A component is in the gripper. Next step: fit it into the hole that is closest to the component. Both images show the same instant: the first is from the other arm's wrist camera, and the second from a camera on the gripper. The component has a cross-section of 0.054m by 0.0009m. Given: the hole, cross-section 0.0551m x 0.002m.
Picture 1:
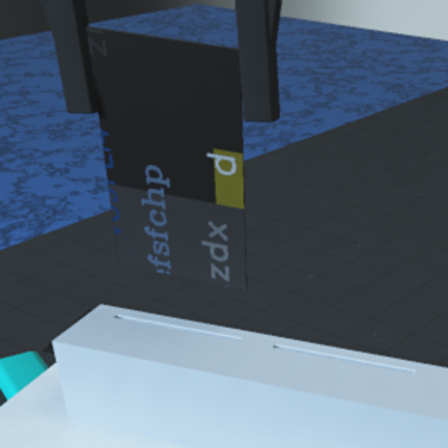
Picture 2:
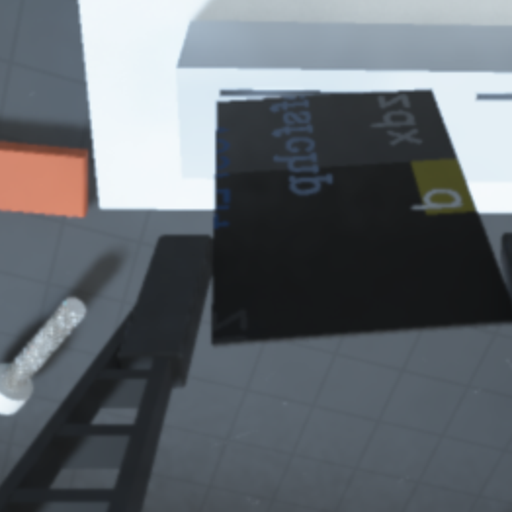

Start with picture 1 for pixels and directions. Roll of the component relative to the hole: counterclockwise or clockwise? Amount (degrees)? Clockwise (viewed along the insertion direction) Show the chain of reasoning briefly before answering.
Across its leading end, its midline runs from (122, 264) to (243, 289)
Matched to the hole, that would run from (123, 263) to (242, 291)
So it's rolled about 3° counterclockwise
Answer: counterclockwise, 3°

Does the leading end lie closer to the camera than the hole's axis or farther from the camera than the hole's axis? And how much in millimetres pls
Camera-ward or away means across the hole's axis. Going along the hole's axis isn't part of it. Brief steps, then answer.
Picture 1: leading end at (181, 276), hole at (176, 327)
Picture 2: leading end at (324, 95), hole at (322, 94)
Let g be the gap along the axis, d the offset away from picture 1's camera, and s the offset to the right in picture 1
s ≈ 4.2 mm
In picture 1 it looks 19.1 mm out along the axis: 0.89 g + 0.45 d = 19.1
In picture 2 it looks 0.4 mm out along the axis: 0.42 g - 0.8 d - 0.42 s = 0.4
Solving: g = 18.0 mm, d = 6.8 mm
Answer: farther, 6.8 mm

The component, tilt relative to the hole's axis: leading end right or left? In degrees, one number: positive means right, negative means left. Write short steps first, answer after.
Leading end at (181, 276)
50 mm back along its center line: (171, 148)
If it were straight, that would be at (167, 144)
The difference has a component of 3.4 px right
At about 2.88 px/mm, that's 3.4 / 2.88 = 1.2 mm
Its rear end leans asin(1.2 / 50) = 1° that way, so its leading end points left
Answer: -1

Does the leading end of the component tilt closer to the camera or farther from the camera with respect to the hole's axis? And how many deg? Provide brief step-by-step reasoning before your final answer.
If it were straight, the component would be seen about 66° from end-on
It's seen about 61° from end-on
Its rear end leans 66 - 61 = 5° closer to the camera, so its leading end points farther from the camera
Answer: farther, 5°
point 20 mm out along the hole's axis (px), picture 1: (171, 280)
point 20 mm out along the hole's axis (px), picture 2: (324, 127)
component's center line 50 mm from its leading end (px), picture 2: (345, 213)
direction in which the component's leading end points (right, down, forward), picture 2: [-0.09, -0.53, 0.84]
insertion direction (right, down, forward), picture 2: [-0.02, -0.47, 0.88]
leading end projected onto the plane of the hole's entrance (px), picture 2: (323, 67)
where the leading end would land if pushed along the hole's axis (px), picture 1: (186, 318)
